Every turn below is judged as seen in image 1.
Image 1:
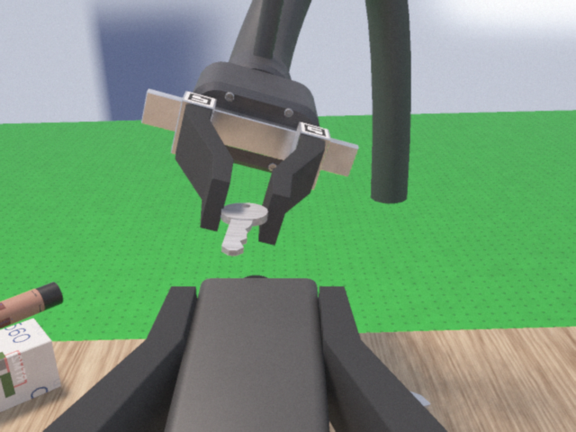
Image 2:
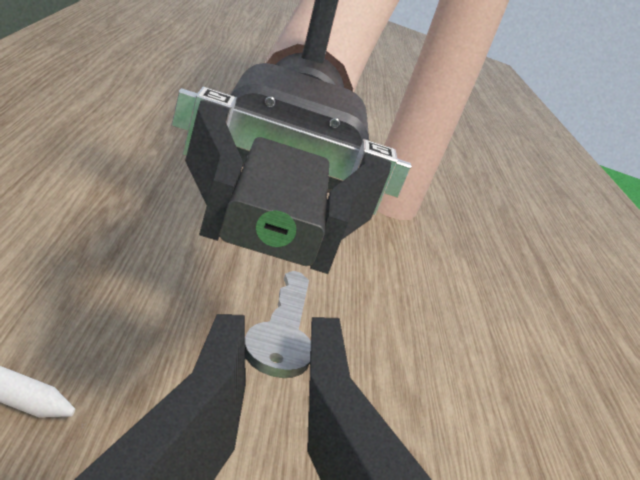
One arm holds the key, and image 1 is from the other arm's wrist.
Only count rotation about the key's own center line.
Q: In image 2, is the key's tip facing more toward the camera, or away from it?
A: Away

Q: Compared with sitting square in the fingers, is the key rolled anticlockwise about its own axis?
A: Yes

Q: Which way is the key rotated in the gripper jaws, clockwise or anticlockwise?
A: Anticlockwise

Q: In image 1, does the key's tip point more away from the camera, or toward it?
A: Toward
